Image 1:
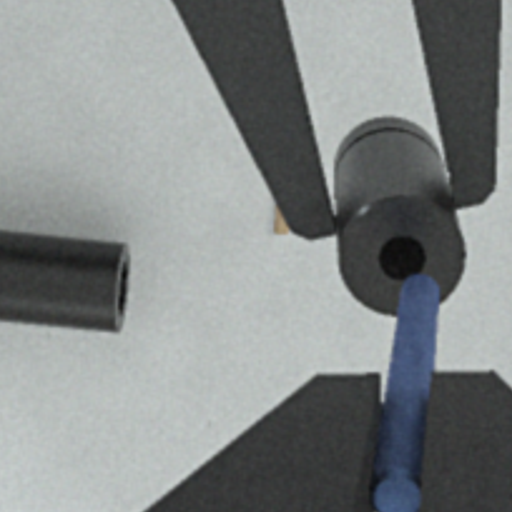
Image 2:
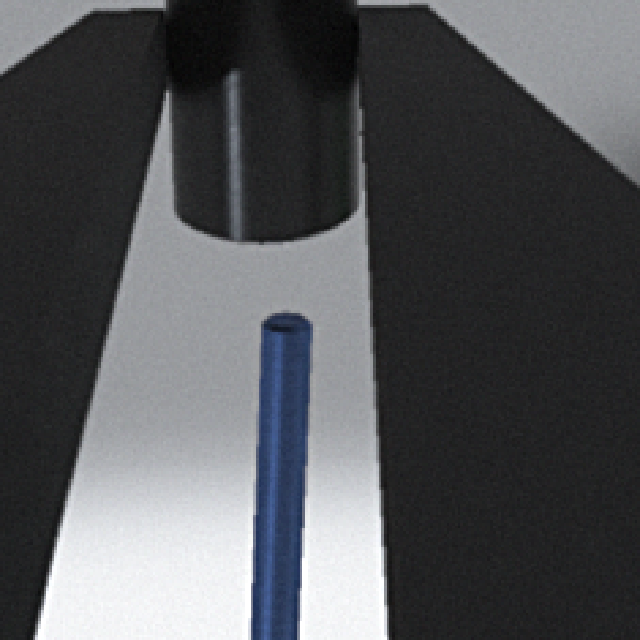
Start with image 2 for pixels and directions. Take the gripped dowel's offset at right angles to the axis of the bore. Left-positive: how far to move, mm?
1.4 mm

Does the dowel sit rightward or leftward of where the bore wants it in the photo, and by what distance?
Rightward, 1.4 mm

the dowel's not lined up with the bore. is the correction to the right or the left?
to the left

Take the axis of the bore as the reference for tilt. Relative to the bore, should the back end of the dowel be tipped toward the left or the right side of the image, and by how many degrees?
Toward the right side, 3.7 degrees

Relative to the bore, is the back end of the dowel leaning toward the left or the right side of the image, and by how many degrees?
Toward the left side, 3.7 degrees

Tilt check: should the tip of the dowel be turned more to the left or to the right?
left

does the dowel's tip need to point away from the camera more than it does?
no
